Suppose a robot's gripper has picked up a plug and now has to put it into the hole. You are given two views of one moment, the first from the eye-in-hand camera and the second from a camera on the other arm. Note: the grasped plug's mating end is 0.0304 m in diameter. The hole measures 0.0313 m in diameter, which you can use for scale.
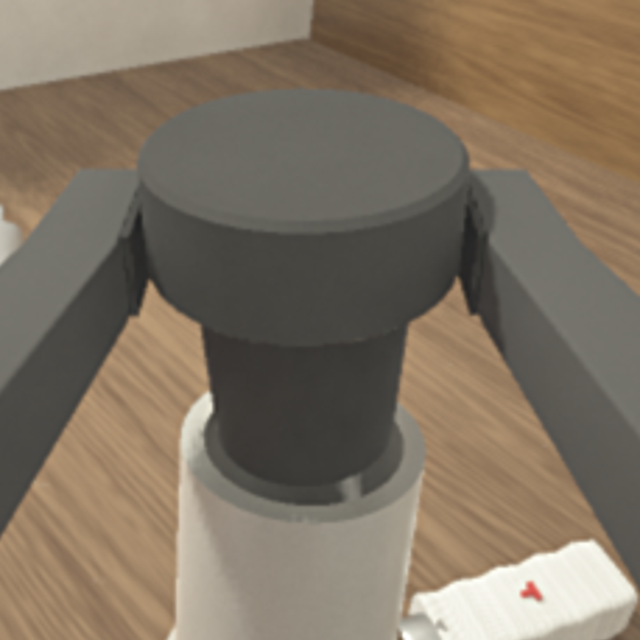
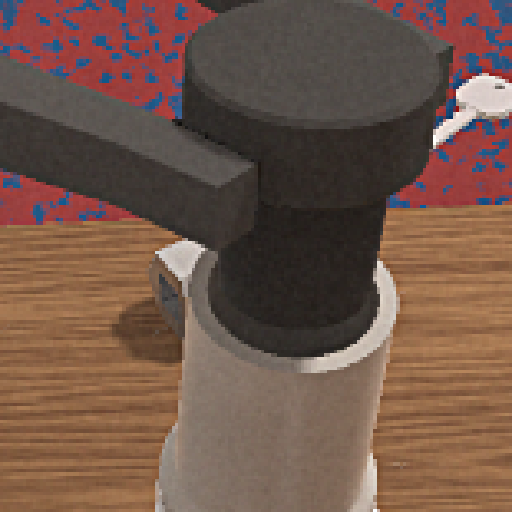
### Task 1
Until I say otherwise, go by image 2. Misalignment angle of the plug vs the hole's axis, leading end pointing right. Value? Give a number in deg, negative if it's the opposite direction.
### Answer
3
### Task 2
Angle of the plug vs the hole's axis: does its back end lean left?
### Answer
Yes
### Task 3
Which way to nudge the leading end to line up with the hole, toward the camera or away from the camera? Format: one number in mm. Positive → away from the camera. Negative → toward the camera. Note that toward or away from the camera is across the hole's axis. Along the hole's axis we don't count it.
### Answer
0
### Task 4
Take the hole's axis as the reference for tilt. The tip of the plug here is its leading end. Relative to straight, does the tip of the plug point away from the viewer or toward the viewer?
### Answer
toward
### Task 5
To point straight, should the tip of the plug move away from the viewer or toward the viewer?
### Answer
away
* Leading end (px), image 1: [305, 418]
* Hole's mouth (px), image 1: [304, 435]
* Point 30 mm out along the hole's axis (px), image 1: [320, 261]
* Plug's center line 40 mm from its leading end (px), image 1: [304, 187]
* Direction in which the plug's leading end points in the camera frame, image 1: [-0.02, 0.89, 0.46]
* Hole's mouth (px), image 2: [293, 292]
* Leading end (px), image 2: [295, 280]
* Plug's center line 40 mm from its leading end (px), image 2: [310, 88]
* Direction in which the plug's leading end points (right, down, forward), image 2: [-0.06, 0.87, 0.49]
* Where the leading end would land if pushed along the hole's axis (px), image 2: [294, 292]
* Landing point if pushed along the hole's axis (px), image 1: [303, 435]
